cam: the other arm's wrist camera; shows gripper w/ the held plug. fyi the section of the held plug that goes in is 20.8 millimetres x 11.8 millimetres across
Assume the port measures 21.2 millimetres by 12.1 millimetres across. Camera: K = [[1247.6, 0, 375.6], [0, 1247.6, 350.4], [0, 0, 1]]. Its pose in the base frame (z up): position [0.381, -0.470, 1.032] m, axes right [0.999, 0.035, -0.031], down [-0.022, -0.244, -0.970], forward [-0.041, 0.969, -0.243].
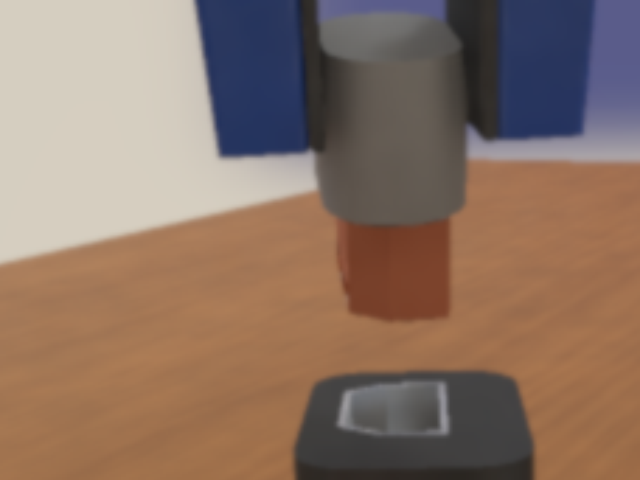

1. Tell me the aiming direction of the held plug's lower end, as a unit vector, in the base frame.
[-0.02, 0.23, -0.97]
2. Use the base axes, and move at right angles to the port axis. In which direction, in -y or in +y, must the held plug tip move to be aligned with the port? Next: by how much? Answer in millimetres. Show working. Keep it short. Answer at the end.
Move right ≈ 0.1 mm, along [1.00, 0.03, 0.00]
Move away from the camera ≈ 1.6 mm, along [-0.03, 1.00, 0.00]
y: 0.1 × 0.03 + 1.6 × 1.0 = 1.6 mm
=> +y, 1.6 mm
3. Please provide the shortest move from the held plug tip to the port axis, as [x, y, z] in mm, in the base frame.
[0.1, 1.6, 0.0]
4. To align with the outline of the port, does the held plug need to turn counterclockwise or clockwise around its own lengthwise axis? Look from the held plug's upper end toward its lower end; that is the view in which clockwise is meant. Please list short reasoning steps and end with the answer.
Across its lower end, its midline runs from (342, 289) to (435, 283)
Matched to the port, that would run from (342, 286) to (436, 286)
So it's rolled about 9° counterclockwise
=> clockwise
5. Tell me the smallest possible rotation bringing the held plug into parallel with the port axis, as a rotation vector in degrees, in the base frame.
[-13, -1, 0]
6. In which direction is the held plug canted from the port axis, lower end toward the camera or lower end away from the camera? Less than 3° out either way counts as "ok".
away
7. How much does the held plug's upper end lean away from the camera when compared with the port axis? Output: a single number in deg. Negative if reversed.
-14
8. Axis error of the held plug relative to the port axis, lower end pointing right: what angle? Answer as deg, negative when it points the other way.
-1
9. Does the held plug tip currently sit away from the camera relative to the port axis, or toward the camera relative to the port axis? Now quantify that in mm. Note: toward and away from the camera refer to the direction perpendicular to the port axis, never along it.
toward, 1.6 mm
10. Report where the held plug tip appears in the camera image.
(389, 286)
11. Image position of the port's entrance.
(393, 407)
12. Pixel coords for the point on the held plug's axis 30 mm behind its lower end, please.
(386, 49)
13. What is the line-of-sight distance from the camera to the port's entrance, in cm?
16.3 cm
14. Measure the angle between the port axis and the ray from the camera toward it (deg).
73°
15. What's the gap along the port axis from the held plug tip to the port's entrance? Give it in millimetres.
16.5 mm
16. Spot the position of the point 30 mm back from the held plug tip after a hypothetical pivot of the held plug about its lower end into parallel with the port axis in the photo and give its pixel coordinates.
(382, 41)
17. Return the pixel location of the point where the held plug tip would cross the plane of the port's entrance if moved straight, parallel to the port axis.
(392, 411)
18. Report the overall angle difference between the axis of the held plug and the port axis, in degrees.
14°
